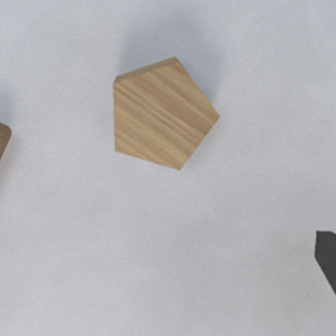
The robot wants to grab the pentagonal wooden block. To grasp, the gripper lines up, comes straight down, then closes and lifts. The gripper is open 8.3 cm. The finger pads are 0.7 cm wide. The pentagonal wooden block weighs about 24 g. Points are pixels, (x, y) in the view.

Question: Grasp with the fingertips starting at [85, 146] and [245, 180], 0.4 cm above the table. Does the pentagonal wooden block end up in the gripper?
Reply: No.
